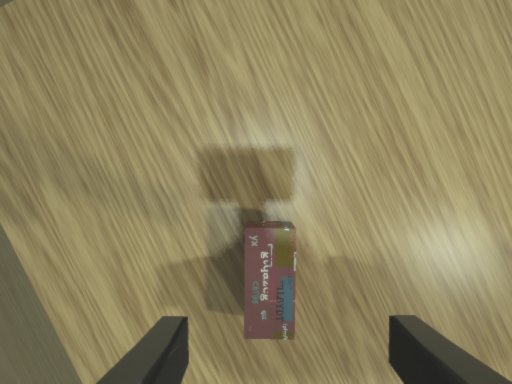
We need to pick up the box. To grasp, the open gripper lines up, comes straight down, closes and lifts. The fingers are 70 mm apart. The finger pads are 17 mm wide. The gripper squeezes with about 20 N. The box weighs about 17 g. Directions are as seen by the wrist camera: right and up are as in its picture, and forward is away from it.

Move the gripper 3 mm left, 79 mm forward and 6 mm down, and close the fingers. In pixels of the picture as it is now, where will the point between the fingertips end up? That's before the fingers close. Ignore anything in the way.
[270, 289]

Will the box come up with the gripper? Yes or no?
No

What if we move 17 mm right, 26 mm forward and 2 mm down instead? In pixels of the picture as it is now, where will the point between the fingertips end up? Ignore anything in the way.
[321, 317]

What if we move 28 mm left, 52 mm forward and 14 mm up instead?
[223, 264]
